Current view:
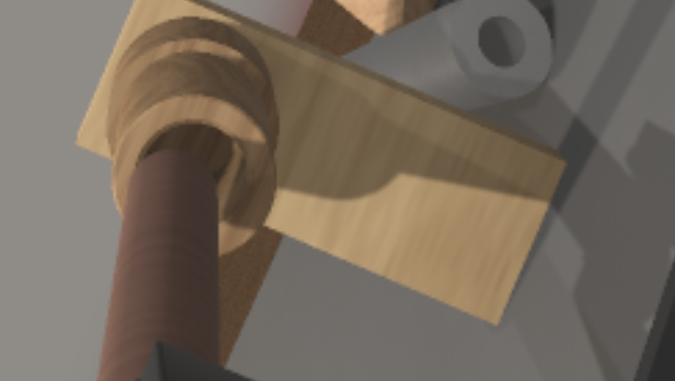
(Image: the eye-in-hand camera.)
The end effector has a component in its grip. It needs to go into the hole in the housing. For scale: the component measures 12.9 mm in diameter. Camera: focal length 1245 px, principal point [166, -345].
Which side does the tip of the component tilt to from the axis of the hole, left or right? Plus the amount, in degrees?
right, 1 deg
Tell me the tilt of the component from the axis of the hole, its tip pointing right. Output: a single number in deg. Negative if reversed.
1
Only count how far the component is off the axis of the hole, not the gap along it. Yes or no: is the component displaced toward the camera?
Yes
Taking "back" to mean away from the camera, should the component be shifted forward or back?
back
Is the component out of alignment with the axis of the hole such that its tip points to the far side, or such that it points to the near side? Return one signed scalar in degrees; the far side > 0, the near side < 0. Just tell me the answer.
1
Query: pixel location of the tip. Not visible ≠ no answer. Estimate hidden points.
[172, 194]
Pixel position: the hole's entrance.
[194, 179]
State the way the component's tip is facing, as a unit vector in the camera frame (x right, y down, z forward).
[0.03, 0.01, 1.00]
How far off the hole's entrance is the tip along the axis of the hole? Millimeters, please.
8.4 mm
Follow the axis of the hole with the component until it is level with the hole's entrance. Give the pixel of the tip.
[172, 170]
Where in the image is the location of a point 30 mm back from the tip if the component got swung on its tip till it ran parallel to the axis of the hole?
[171, 303]
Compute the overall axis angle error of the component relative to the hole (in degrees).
2 deg
